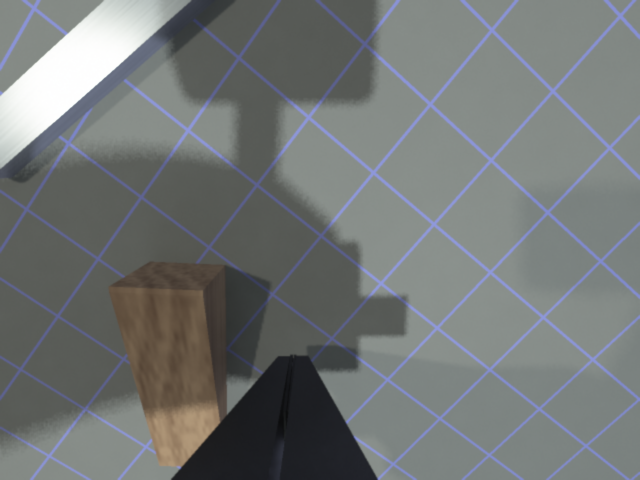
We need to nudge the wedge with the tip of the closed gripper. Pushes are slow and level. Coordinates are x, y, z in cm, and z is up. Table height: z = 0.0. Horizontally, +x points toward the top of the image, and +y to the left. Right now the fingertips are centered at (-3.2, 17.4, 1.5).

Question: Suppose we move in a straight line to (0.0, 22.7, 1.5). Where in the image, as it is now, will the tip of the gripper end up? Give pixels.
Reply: (153, 294)

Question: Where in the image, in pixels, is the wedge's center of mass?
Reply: (181, 354)

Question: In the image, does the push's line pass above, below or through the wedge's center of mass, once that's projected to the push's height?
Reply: Above it

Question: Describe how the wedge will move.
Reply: It slides, and turns counterclockwise by about 30° (seen from above).

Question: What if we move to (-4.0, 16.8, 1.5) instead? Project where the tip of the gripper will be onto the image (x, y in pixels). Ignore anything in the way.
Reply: (309, 384)

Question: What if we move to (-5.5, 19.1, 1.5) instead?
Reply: (253, 415)

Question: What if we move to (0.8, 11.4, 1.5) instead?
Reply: (447, 273)
